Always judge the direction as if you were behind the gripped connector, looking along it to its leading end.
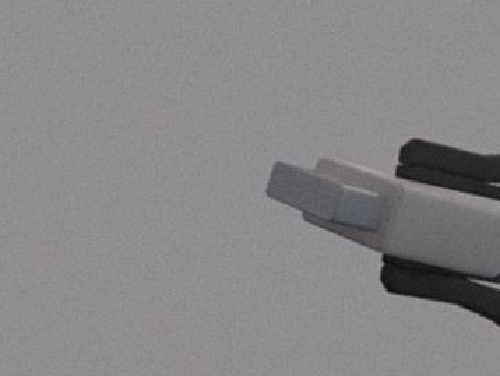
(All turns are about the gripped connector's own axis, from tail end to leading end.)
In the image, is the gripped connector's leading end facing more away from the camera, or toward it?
toward
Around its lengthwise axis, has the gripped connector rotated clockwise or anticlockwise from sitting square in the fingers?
anticlockwise
